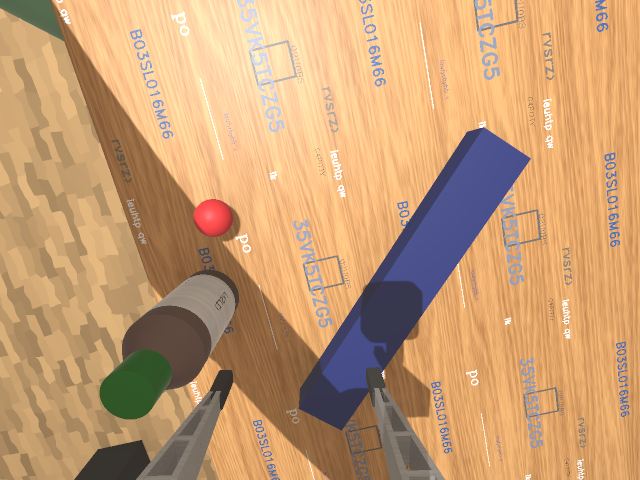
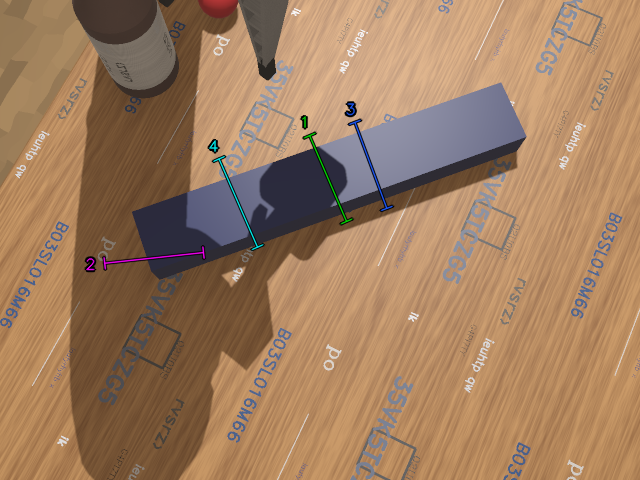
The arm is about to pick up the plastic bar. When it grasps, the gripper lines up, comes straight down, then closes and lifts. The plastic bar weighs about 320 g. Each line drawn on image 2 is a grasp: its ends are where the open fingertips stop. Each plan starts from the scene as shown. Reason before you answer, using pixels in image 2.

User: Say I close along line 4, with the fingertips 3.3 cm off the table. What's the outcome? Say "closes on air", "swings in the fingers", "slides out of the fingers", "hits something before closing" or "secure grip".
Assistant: Open fingertips: (219, 158) and (257, 247)
Way in: clear.
Between the pads: nothing. They close 0.5 cm short of it.
Answer: closes on air

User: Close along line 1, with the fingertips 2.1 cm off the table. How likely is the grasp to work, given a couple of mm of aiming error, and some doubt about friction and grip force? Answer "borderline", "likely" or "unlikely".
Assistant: Open fingertips: (309, 135) and (346, 221)
Way in: clear.
The fingers overlap it by 0.7 cm from their tips.
Width at the pads: 4.4 cm
Once gripped, the pads press on it head-on.
Weight: about 320 g
Center of mass: (331, 180), 0.3 cm horizontally from the middle of where it's gripped
The pads can hold that.
Answer: likely

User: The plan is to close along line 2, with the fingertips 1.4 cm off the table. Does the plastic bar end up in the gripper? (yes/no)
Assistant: Open fingertips: (104, 263) and (203, 252)
Way in: a finger hits the plastic bar at (200, 243).
Answer: no
